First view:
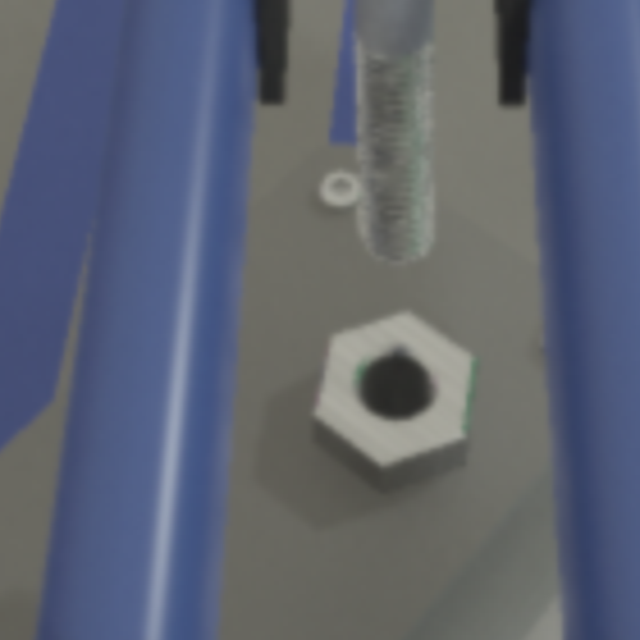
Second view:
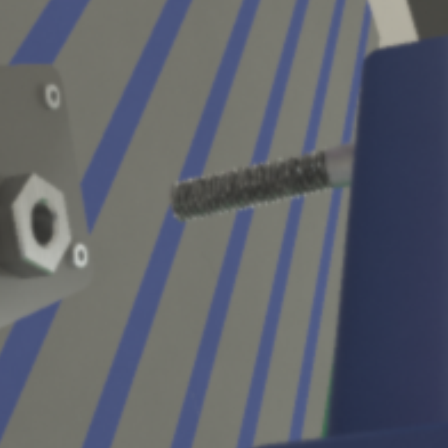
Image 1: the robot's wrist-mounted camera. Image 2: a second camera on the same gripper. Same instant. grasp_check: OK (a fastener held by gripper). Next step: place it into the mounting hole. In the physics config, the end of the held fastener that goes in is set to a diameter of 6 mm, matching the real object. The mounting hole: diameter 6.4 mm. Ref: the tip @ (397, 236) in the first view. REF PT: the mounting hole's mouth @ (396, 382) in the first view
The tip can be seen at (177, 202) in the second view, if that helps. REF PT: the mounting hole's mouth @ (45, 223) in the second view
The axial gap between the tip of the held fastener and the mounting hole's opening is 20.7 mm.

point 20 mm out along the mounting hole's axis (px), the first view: (397, 243)
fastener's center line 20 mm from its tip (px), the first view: (395, 55)
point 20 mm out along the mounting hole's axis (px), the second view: (172, 204)
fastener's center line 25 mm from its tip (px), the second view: (347, 165)
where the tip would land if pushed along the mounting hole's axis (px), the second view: (45, 222)
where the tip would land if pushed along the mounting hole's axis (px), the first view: (396, 380)

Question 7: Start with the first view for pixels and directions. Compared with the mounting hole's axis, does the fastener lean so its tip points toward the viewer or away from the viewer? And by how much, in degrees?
toward, 4 deg

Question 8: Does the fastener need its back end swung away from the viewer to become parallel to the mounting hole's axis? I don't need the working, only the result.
no
